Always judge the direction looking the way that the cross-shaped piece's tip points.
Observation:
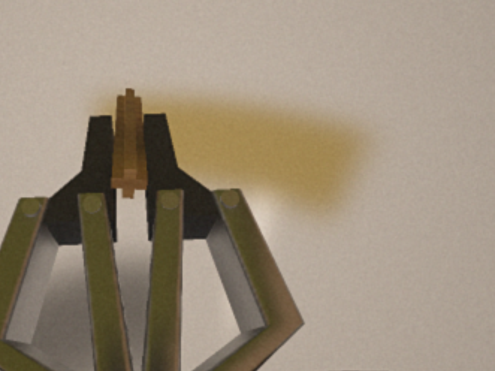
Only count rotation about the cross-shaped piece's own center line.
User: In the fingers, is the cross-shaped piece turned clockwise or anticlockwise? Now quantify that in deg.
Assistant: 7° clockwise

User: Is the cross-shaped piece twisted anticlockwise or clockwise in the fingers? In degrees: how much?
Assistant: 7° clockwise

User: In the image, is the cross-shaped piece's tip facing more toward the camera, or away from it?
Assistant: away
